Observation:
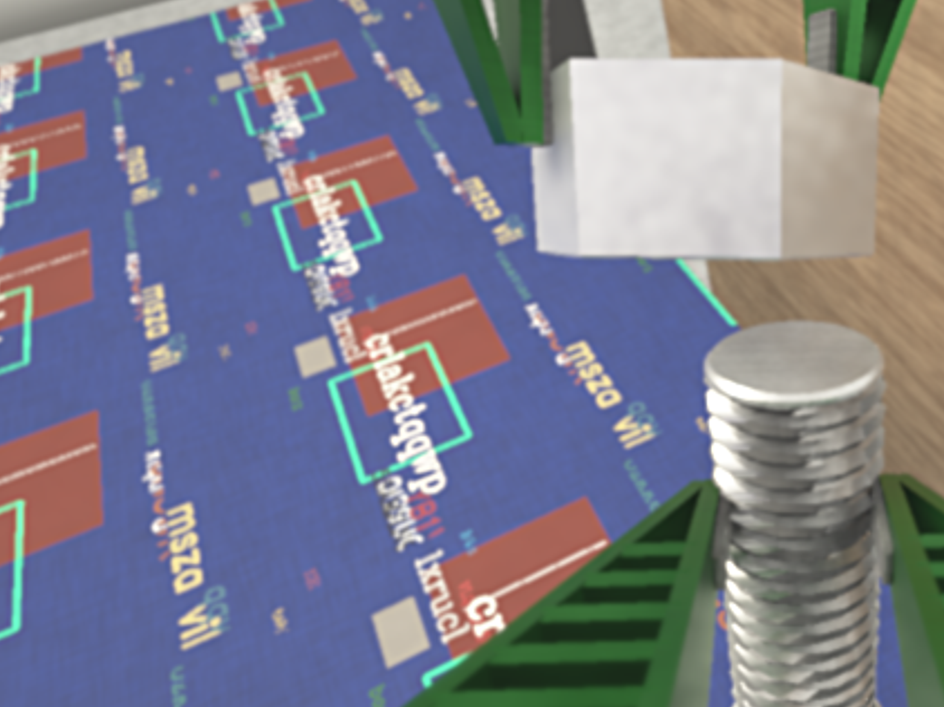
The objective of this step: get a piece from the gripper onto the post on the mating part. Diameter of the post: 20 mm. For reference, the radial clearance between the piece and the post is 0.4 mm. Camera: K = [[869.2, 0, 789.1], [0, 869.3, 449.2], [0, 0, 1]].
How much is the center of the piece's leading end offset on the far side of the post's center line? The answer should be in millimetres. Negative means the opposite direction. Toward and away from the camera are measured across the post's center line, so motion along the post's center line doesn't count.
8

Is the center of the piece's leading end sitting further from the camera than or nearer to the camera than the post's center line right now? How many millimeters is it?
8 mm further

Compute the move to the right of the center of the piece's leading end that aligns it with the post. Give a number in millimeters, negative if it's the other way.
9

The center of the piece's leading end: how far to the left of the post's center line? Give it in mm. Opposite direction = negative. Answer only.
9

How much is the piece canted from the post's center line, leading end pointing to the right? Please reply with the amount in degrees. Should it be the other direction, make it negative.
-3

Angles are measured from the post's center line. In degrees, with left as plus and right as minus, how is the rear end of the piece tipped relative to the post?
-3°

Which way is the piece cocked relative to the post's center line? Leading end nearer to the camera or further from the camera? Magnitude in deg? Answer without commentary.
17° nearer

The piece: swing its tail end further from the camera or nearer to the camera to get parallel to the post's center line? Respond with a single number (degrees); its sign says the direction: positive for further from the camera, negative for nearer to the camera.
-17

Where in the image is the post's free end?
(793, 354)

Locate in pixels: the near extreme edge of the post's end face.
(800, 394)

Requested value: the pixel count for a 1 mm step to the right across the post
9.3

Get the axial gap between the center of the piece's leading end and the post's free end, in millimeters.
9

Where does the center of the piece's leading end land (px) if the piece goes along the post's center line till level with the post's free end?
(711, 328)

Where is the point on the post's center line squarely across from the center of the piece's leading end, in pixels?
(791, 276)
